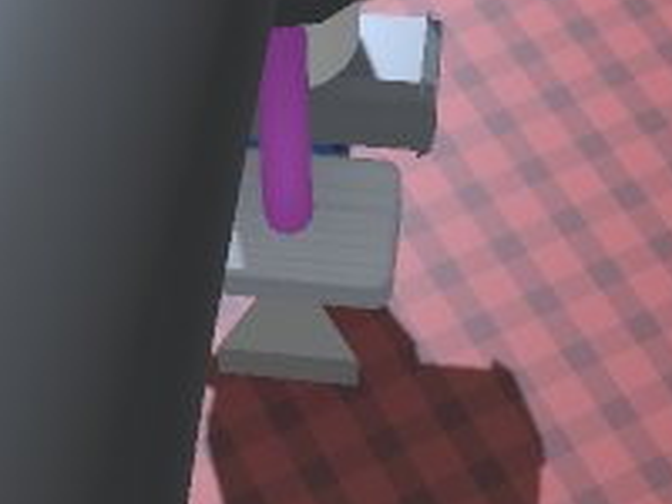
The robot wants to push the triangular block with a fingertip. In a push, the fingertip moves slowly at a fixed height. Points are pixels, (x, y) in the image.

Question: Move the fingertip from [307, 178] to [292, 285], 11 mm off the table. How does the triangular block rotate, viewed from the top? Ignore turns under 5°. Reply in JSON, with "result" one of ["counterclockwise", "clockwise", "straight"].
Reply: {"result": "straight"}
